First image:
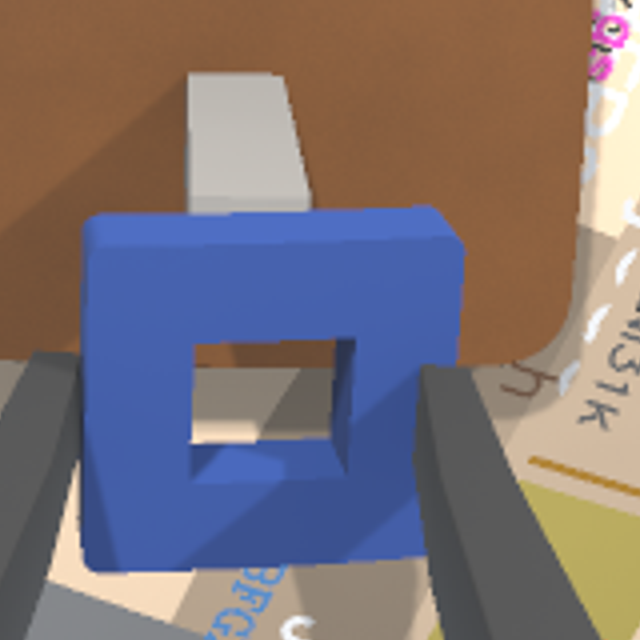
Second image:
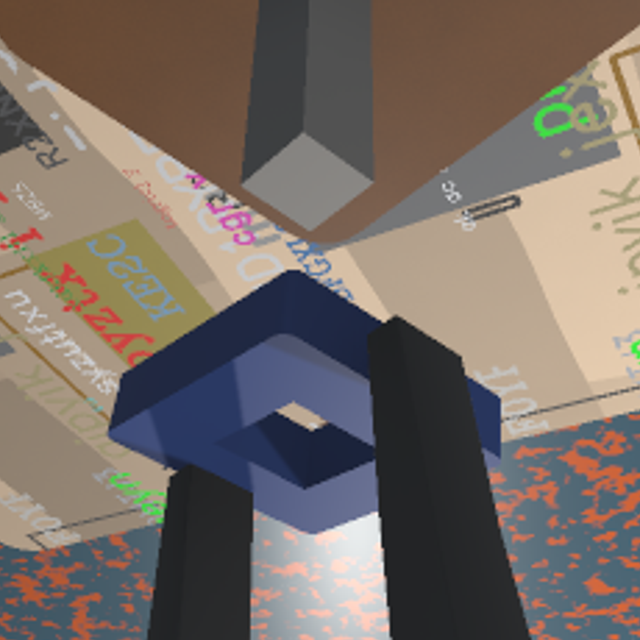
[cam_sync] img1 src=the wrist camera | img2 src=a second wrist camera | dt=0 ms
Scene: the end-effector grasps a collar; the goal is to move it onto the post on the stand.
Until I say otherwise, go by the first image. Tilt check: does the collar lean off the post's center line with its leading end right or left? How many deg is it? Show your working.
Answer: Leading end at (257, 374)
10 mm back along its center line: (272, 413)
If it were straight, that would be at (262, 413)
The difference has a component of 10.5 px right
At about 9.63 px/mm, that's 10.5 / 9.63 = 1.1 mm
Its rear end leans asin(1.1 / 10) = 6° that way, so its leading end points left
So: Left, 6°

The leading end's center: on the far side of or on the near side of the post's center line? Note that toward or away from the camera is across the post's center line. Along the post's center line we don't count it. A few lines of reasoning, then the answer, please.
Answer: The first image: leading end at (257, 374), post at (248, 252)
The second image: leading end at (307, 387), post at (306, 184)
Let g be the gap along the axis, d the offset away from the first image's camera, and s the offset to the right in the first image
s ≈ -0.5 mm
In the first image it looks 13.8 mm out along the axis: 0.36 g + 0.93 d = 13.8
In the second image it looks 28.3 mm out along the axis: 0.68 g - 0.39 d + 0.62 s = 28.3
Solving: g = 41.4 mm, d = -1.2 mm
So: Near side

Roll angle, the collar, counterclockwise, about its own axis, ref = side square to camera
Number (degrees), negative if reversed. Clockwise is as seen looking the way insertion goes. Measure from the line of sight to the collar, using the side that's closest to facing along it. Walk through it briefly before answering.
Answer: Across its leading end, its midline runs from (79, 378) to (431, 365)
Square to the camera, that would run from (89, 432) to (424, 311)
So it's rolled about 20° clockwise
So: -20
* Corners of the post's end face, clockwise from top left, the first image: (190, 196), (310, 197), (305, 306), (187, 305)
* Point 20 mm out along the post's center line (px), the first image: (255, 309)
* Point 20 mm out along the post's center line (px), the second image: (303, 273)
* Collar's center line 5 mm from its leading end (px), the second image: (303, 418)
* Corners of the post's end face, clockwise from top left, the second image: (240, 185), (303, 132), (374, 182), (310, 231)
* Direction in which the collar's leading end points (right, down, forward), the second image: [0.11, -0.81, 0.58]
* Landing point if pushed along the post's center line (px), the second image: (314, 185)
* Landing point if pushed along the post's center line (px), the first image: (243, 244)

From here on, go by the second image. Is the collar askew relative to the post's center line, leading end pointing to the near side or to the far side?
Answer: Near side

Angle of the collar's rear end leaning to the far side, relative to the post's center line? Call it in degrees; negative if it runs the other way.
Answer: 5
